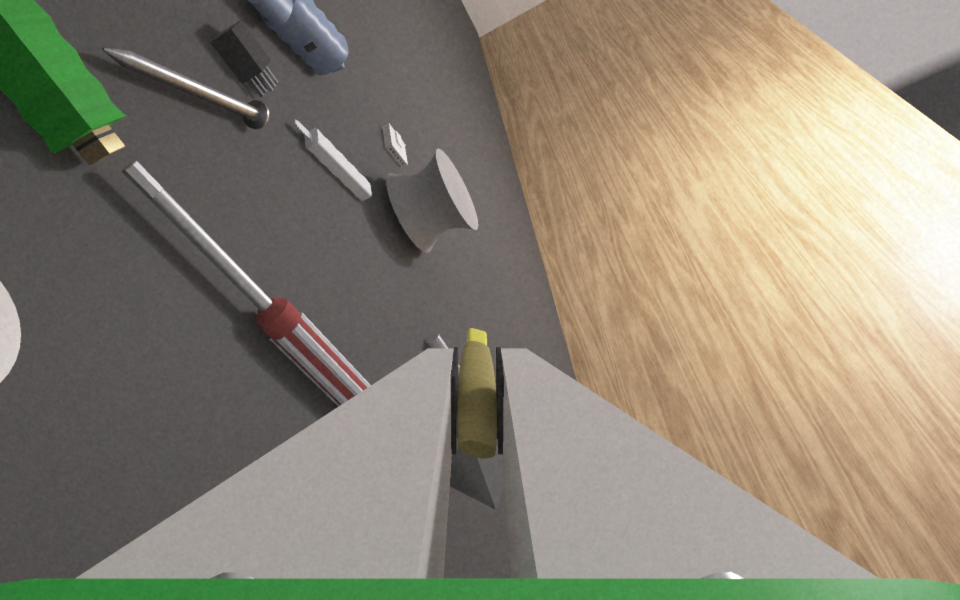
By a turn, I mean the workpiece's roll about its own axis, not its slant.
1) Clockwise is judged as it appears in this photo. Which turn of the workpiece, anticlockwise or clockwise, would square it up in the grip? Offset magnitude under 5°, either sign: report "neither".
anticlockwise

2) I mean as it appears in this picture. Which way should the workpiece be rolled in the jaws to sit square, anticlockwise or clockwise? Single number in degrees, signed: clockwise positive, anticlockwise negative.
-16

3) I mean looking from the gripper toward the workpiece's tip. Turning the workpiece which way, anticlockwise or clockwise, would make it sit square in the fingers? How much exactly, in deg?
anticlockwise, 16°

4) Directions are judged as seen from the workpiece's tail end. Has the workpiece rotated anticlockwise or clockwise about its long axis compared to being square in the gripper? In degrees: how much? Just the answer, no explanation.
clockwise, 16°
